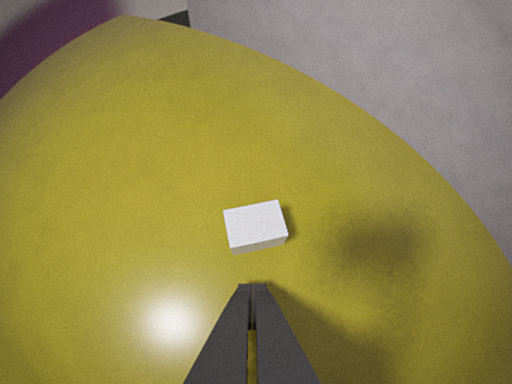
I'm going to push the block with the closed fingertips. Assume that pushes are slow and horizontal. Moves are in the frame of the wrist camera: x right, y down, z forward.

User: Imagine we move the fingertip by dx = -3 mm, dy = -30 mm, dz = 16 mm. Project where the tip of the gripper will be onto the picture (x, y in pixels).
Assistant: (247, 234)

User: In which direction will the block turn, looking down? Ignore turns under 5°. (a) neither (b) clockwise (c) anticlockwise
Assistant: b
